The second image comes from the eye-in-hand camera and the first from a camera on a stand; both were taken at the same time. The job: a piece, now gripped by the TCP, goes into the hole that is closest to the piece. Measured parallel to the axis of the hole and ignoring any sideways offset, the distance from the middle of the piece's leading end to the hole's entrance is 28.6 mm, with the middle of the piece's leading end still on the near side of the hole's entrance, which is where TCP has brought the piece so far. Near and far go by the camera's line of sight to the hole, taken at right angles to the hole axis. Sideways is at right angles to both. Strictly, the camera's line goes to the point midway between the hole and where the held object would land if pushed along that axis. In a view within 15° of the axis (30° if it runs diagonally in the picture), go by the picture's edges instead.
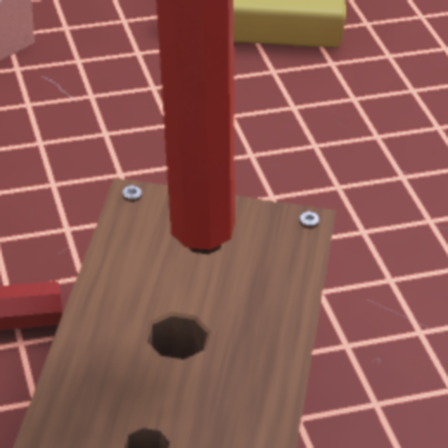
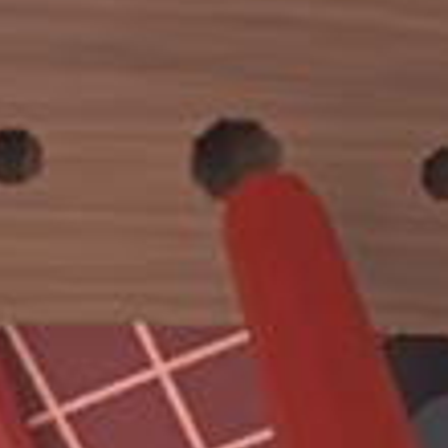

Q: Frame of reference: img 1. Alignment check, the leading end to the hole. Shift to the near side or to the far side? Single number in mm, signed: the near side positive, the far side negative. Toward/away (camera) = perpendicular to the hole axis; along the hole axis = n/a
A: -0.5
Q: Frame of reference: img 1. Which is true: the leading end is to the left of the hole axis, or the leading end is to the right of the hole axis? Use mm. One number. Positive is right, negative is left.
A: +3.7
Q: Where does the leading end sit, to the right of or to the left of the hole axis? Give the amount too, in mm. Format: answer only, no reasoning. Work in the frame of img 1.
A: 3.7 mm right
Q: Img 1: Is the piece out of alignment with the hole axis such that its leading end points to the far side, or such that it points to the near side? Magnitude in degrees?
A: 1 degree to the near side
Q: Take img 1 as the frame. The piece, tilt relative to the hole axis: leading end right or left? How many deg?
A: 4 degrees right
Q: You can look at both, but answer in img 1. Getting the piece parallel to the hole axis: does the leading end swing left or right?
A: left
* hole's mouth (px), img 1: (177, 335)
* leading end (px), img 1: (202, 228)
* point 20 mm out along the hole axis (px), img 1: (181, 261)
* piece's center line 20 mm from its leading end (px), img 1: (199, 136)
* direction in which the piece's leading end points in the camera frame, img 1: [0.06, 0.65, 0.76]
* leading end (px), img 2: (271, 217)
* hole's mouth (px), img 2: (236, 162)
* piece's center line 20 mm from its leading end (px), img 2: (301, 305)
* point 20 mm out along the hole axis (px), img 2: (258, 219)
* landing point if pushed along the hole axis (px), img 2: (237, 135)
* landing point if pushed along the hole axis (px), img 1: (195, 338)
